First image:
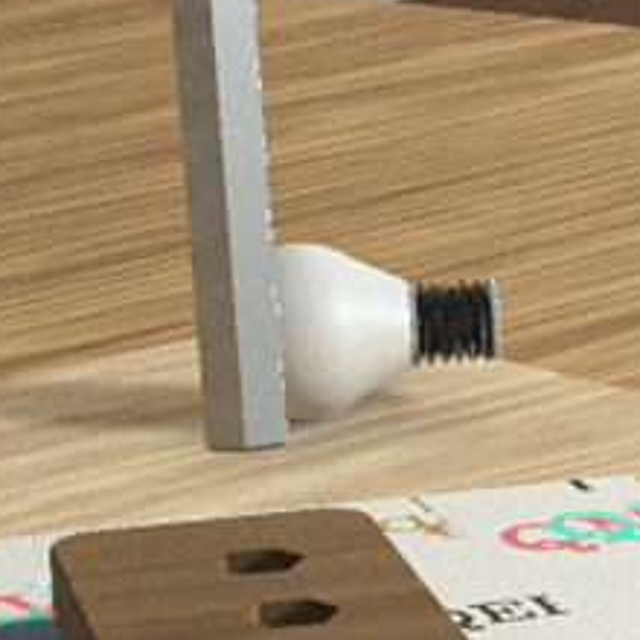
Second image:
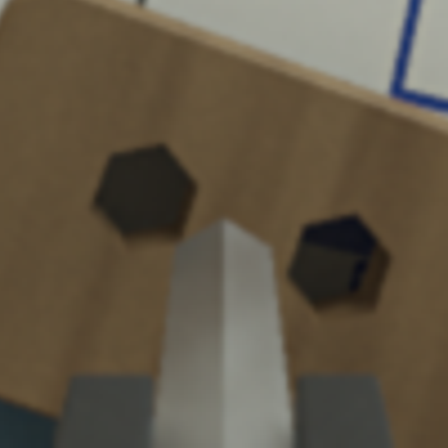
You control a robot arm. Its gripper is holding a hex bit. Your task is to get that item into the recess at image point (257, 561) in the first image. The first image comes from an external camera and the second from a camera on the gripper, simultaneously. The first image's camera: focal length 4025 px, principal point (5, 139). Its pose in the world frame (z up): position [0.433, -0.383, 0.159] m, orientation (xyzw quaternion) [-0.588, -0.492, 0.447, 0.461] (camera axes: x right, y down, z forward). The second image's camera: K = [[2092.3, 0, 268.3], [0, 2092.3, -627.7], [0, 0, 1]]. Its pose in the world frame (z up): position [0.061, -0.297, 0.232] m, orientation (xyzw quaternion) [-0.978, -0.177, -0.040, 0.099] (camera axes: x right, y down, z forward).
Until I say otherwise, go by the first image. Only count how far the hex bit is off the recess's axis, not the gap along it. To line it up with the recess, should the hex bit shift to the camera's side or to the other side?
the other side

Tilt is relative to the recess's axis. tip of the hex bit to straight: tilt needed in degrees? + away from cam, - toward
+6°

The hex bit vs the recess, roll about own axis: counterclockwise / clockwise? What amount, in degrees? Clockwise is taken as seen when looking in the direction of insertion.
19° counterclockwise

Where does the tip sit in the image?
(247, 446)

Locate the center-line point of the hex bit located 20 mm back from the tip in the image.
(229, 223)

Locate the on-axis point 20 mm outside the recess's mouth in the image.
(243, 347)

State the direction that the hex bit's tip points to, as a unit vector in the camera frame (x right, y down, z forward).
[0.08, 0.99, 0.08]

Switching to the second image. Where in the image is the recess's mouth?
(144, 198)

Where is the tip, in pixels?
(222, 275)

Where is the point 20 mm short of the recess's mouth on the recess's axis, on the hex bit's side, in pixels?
(160, 256)

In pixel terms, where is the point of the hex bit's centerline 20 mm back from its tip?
(222, 339)

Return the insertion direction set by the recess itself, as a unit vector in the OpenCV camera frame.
[-0.11, 0.18, 0.98]

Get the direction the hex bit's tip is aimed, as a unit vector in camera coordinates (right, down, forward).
[-0.02, 0.21, 0.98]

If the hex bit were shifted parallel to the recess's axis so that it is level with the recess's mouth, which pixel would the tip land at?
(208, 238)

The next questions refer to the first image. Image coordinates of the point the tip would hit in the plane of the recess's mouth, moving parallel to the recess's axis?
(255, 580)

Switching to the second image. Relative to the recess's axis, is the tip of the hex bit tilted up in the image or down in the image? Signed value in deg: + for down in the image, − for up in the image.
2
